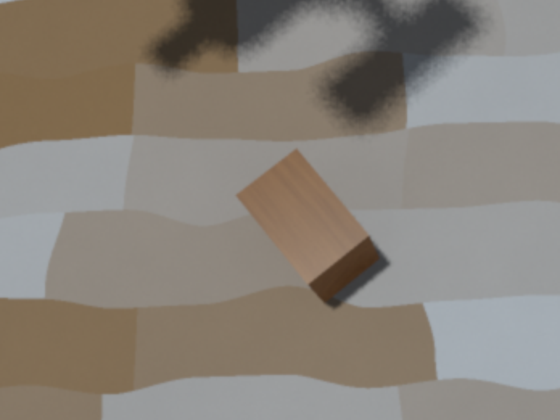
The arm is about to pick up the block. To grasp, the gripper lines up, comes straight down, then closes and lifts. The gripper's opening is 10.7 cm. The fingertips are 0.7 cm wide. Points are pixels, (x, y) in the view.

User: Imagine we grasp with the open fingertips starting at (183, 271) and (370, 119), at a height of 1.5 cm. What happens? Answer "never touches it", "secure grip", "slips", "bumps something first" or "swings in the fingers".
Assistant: secure grip
